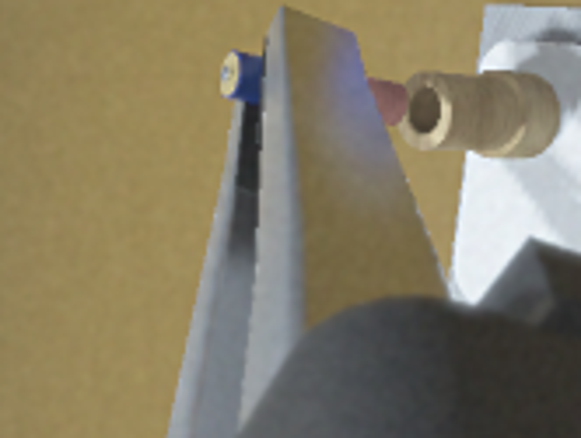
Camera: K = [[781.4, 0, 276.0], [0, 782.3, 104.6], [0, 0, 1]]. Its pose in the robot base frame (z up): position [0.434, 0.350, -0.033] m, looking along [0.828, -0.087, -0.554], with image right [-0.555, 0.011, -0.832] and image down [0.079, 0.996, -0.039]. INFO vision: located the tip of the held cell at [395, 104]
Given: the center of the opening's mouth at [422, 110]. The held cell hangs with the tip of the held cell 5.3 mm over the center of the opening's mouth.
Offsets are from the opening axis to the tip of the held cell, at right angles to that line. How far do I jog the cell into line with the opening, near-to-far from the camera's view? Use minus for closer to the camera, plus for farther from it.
-4 mm
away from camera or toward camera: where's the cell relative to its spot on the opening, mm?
away from camera, 4 mm
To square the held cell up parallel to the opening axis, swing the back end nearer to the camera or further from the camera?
Nearer
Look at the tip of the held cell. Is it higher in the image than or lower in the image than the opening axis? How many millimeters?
Higher, 1 mm
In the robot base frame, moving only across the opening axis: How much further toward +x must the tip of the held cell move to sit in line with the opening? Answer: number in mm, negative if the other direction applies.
-4
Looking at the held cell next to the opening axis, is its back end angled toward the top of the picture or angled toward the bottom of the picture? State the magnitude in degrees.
Up, 6°
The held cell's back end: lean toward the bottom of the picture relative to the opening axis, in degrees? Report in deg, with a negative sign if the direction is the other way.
-6
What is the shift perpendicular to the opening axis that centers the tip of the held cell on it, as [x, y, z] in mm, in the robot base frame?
[-3.7, 1.6, 0.0]
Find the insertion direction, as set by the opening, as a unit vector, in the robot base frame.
[0.00, 0.00, -1.00]
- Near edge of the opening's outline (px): [439, 111]
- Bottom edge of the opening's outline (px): [421, 133]
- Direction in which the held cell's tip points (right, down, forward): [0.88, 0.15, 0.45]
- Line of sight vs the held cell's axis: 55°
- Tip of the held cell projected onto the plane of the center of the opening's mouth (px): [411, 105]
